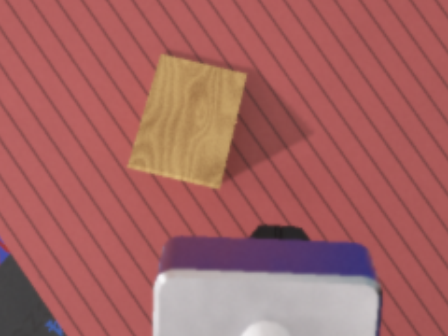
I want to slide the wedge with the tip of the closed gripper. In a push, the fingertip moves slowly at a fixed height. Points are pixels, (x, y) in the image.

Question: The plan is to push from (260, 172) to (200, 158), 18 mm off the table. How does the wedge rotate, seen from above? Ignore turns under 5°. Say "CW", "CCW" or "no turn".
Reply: CW
